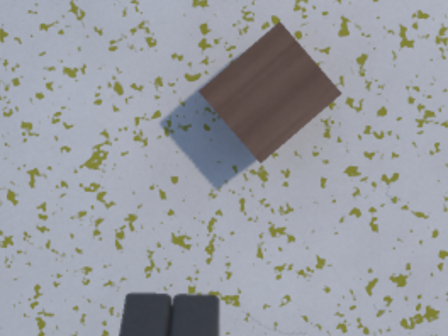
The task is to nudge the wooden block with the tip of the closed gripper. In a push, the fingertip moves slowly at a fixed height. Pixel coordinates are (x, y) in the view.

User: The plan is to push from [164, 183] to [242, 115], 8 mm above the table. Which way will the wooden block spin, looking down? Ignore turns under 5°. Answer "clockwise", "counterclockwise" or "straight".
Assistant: straight
